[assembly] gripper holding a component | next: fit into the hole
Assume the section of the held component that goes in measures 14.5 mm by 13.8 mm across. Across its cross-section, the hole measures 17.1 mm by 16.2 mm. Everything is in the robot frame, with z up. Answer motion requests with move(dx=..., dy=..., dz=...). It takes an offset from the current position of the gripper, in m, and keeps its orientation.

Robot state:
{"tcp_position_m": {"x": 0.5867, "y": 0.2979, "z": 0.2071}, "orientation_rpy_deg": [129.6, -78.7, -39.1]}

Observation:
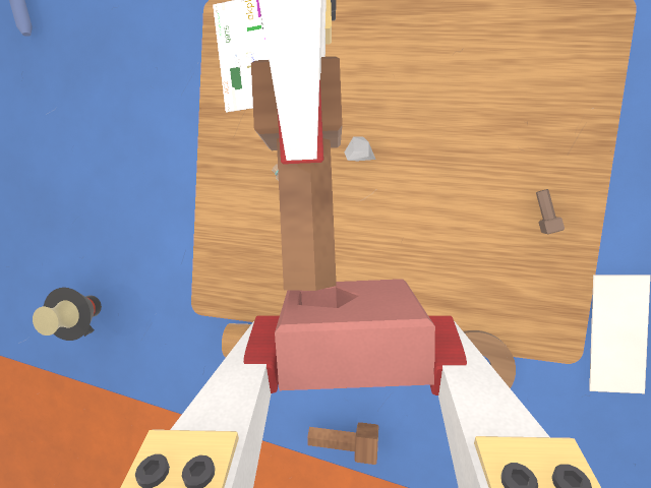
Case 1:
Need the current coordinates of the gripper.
{"x": 0.5867, "y": 0.2979, "z": 0.2071}
